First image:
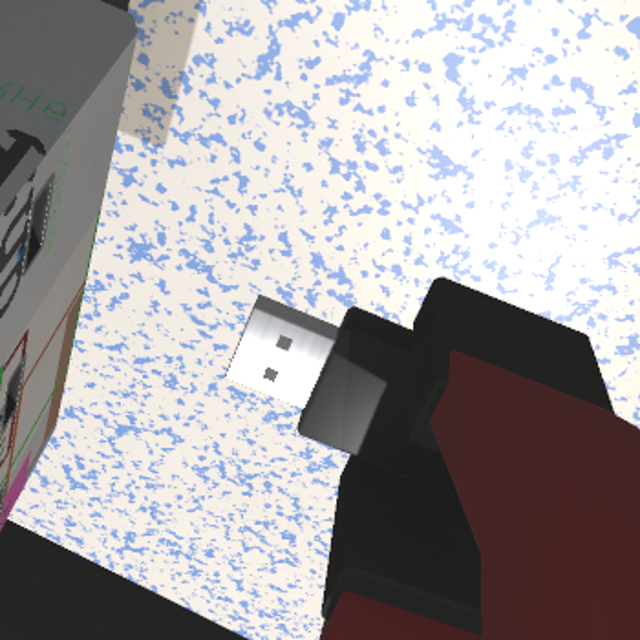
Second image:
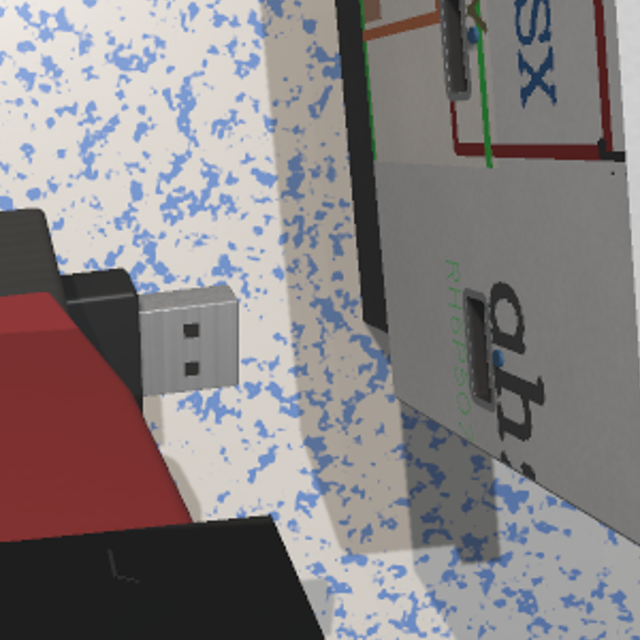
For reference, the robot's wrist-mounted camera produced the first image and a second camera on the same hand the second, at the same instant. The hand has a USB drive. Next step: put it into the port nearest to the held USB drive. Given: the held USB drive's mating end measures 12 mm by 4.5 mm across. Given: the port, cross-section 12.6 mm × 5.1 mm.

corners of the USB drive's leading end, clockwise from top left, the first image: (259,292), (230,363), (223,378), (253,306)
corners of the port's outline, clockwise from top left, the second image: (466,295), (484,301), (493,405), (474,395)
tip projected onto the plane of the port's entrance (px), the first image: (31,256)
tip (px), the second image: (233,335)
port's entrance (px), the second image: (479,349)
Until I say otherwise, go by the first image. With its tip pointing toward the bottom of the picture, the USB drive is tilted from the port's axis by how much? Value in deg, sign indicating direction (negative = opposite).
-1
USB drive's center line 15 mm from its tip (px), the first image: (342,376)
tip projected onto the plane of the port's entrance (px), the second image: (478,307)
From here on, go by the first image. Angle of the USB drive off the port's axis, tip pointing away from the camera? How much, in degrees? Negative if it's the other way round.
1
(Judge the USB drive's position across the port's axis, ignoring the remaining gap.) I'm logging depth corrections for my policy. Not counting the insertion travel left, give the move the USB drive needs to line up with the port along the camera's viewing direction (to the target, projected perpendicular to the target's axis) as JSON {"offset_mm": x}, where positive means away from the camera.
{"offset_mm": -3.5}
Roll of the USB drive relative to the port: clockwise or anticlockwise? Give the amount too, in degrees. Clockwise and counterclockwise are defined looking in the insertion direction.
20 degrees clockwise
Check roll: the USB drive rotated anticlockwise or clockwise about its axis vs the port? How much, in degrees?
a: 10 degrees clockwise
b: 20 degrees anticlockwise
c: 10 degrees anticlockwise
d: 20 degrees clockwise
d
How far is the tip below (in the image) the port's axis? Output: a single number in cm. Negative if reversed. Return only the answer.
0.40
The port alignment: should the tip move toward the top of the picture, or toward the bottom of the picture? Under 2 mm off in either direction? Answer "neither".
up
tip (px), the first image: (241,335)
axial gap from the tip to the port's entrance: 2.92 cm
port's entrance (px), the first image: (37,225)
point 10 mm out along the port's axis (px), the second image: (395,358)
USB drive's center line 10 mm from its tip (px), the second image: (152,344)
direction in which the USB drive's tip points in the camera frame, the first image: [-0.91, -0.38, -0.15]
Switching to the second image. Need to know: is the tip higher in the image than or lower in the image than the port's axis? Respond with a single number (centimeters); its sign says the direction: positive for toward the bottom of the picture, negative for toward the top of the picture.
-0.50
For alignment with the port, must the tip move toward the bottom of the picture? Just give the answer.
yes
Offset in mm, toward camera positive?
1.7 mm
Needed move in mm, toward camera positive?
-1.7 mm
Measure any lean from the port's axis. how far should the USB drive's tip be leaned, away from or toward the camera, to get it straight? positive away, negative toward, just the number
-2°
